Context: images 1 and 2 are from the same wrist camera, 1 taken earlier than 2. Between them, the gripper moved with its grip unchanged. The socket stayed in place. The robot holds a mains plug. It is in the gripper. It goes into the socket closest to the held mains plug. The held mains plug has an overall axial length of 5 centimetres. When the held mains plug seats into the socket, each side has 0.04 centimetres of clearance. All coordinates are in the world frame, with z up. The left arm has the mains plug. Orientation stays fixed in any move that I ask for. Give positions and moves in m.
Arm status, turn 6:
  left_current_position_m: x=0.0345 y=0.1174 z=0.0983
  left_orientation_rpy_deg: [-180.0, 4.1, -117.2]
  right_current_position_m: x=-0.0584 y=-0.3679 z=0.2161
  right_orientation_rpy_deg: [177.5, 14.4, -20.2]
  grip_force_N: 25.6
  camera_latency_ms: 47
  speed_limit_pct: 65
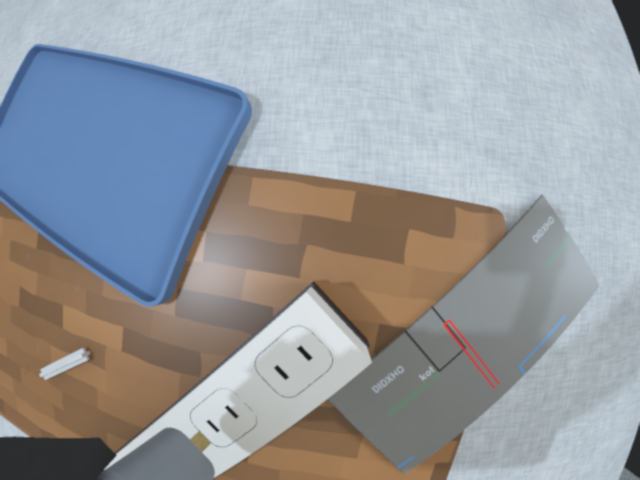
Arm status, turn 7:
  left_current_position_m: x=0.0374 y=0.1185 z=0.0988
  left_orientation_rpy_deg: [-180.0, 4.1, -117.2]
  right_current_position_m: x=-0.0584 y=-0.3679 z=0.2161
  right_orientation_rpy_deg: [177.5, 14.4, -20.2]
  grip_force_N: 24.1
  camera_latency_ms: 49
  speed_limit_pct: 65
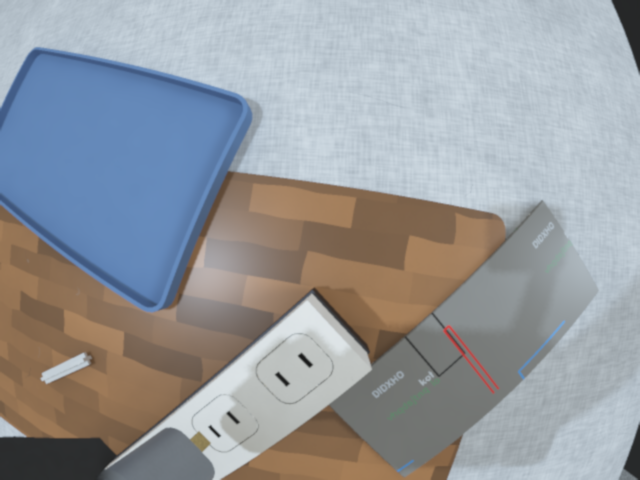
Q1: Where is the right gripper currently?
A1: x=-0.0584 y=-0.3679 z=0.2161
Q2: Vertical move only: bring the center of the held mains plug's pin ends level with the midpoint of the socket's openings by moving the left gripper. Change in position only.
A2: x=0.0000 y=0.0000 z=-0.0248
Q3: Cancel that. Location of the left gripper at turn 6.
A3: x=0.0345 y=0.1174 z=0.0983
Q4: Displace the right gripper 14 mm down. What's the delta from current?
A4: x=0.0000 y=0.0000 z=-0.0140
